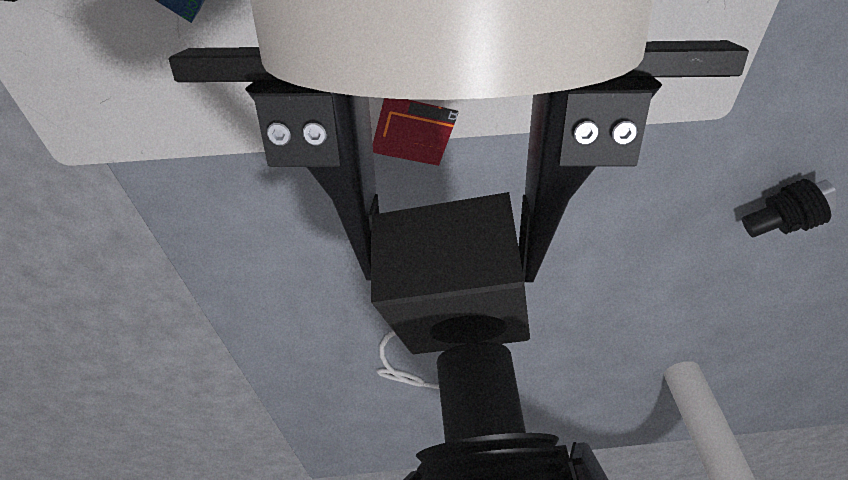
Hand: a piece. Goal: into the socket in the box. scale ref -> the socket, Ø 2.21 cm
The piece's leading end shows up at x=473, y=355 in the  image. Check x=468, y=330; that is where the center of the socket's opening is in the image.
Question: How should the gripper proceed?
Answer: Tilt the piece's rear end 2.5° left, pivoting on its leading end. Shift the piece 6.8 mm farther from the camera. Then slide it straight in.
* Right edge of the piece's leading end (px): x=508, y=350
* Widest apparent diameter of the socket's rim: 79 px
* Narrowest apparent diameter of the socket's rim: 28 px
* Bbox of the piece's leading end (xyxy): [438, 342, 508, 366]
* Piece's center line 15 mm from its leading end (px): x=481, y=414
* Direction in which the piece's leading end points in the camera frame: [-0.09, -0.85, 0.52]
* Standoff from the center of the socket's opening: 9.4 mm
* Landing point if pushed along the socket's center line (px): x=469, y=321
